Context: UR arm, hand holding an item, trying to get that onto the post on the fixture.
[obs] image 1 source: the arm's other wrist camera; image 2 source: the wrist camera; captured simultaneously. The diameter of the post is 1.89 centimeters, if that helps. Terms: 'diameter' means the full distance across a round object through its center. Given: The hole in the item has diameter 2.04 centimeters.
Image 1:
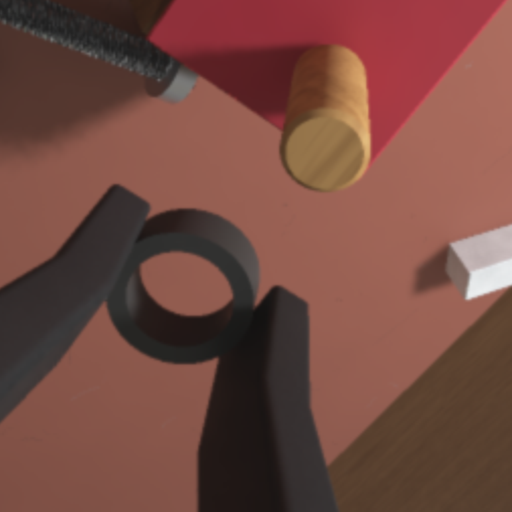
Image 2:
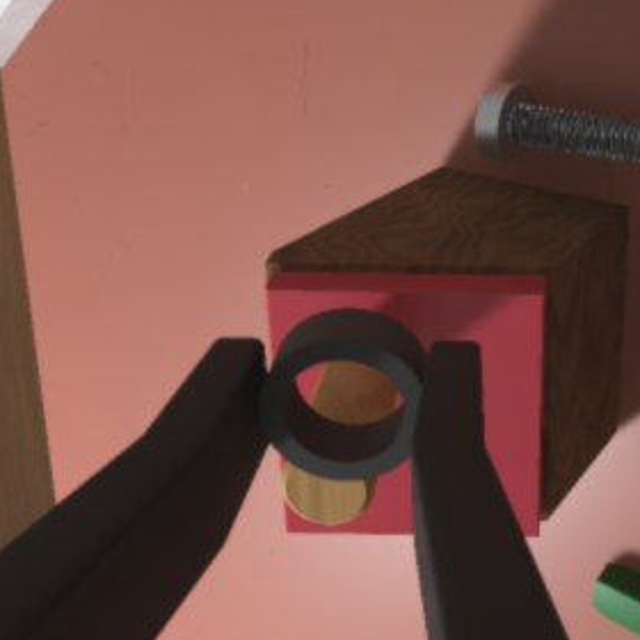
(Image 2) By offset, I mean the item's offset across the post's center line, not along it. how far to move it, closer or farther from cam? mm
farther, 34 mm

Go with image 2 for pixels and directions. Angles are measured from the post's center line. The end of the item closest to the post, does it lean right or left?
It leans left.

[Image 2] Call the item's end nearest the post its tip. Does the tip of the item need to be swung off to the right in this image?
Yes.

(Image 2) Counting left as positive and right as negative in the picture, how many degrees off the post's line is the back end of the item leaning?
-2.3°
